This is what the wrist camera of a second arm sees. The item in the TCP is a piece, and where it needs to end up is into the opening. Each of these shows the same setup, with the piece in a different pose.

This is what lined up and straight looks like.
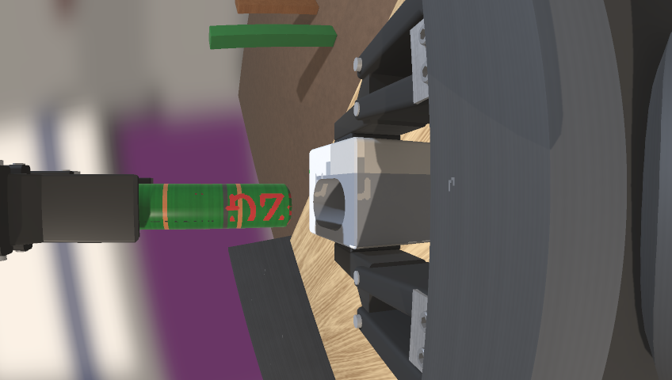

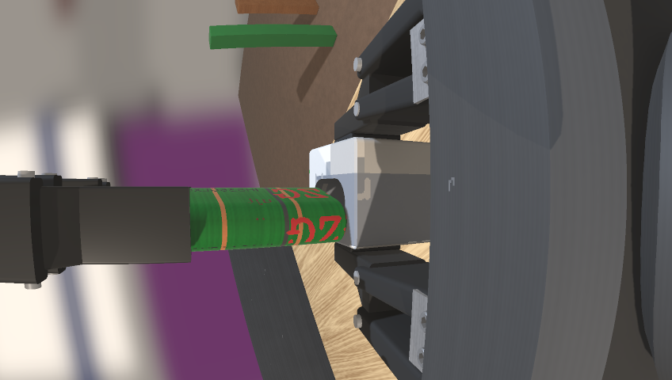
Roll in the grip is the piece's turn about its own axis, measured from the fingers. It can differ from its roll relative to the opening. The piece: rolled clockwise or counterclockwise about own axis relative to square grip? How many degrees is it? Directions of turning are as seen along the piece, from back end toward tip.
clockwise, 16°

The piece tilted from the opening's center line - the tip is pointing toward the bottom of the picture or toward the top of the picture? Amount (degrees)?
up, 1°

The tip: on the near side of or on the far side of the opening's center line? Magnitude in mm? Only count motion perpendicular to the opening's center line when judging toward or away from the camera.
near side, 5.4 mm

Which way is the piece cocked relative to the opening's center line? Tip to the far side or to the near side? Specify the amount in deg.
far side, 7°
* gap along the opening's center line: 1.8 mm
